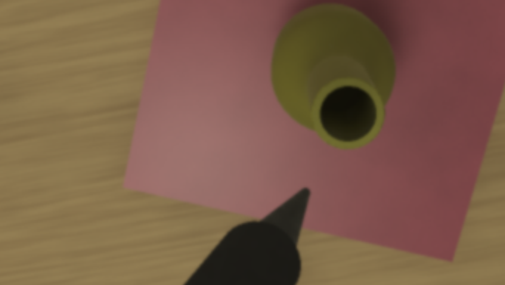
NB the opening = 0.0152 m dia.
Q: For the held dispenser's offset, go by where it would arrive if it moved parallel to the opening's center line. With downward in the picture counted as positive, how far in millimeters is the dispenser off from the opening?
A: +12.0 mm
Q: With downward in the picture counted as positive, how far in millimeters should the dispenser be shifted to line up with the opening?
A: -12.0 mm
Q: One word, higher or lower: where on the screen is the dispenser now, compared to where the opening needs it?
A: lower
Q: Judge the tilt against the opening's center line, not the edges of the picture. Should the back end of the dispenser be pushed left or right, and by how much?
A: Right, 12.4°
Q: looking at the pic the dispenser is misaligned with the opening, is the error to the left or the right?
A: to the left
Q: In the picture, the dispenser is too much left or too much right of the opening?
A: Too much left
